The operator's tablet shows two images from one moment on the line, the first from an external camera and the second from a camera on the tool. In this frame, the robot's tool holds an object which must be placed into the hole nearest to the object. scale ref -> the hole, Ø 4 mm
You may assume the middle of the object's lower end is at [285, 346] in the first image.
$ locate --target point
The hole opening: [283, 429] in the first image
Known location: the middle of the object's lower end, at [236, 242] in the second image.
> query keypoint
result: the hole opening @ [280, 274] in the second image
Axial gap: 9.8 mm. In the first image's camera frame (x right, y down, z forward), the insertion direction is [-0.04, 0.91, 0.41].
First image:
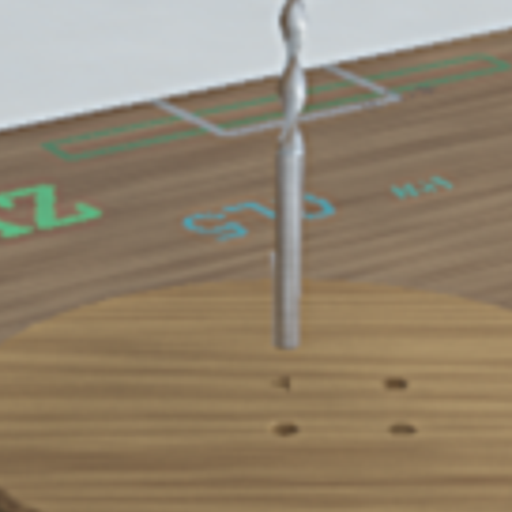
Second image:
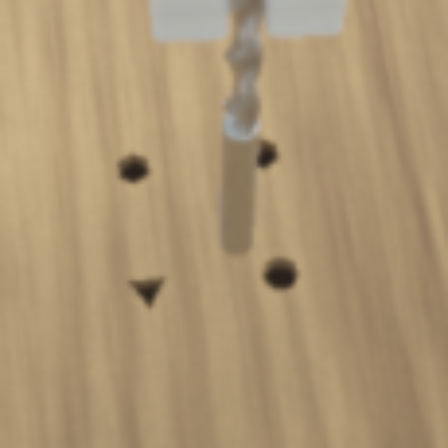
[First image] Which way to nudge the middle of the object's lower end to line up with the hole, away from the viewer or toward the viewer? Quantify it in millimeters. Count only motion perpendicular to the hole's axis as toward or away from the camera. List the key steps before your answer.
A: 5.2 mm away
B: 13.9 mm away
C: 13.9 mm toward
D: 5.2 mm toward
The first image: lower end at [285, 346], hole at [283, 429]
The second image: lower end at [236, 242], hole at [280, 274]
Let g be the gap along the axis, d the offset away from the first image's camera, and s the offset to the right in the first image
s ≈ 0.0 mm
In the first image it looks 11.0 mm out along the axis: 0.91 g + 0.41 d = 11.0
In the second image it looks -5.1 mm across the axis (right is positive): -0.98 d - 0.19 s = -5.1
Solving: g = 9.7 mm, d = 5.2 mm
So: D
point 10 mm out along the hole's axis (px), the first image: [285, 359]
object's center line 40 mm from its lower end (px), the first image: [291, 57]
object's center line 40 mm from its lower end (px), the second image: [242, 55]
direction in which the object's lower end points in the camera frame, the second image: [0.05, 0.38, 0.92]
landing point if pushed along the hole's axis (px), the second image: [235, 277]
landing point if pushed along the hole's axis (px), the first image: [284, 413]
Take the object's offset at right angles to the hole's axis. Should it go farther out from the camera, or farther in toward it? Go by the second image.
Farther out from the camera, 0.8 mm.
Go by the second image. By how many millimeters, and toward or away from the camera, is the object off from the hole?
0.8 mm toward the camera.
